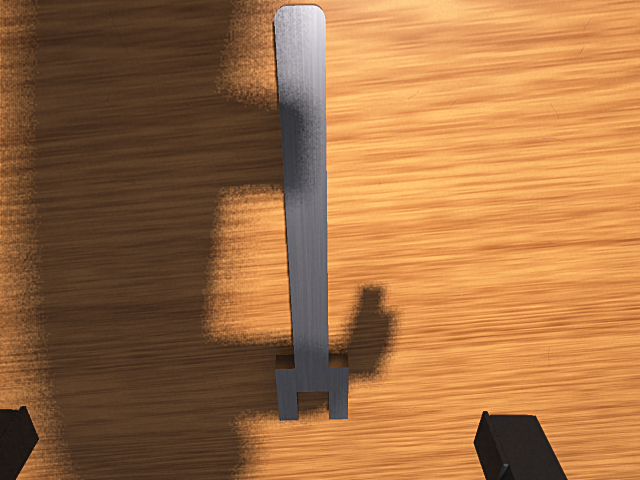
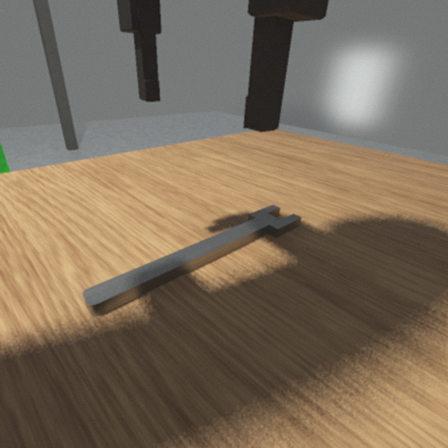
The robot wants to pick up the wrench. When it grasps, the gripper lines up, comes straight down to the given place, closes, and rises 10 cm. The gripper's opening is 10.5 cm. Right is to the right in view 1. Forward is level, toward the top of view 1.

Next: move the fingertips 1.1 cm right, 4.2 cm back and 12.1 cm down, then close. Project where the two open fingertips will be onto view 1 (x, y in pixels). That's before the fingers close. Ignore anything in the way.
[203, 275] and [412, 279]

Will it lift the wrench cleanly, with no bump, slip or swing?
Yes.
